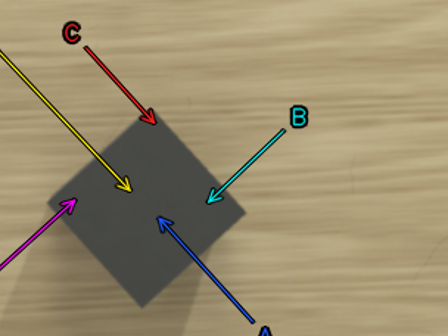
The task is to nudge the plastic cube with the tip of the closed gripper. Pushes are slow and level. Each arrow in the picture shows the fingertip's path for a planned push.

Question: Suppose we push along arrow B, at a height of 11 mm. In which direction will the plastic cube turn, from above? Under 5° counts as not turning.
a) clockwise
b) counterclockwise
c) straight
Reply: a
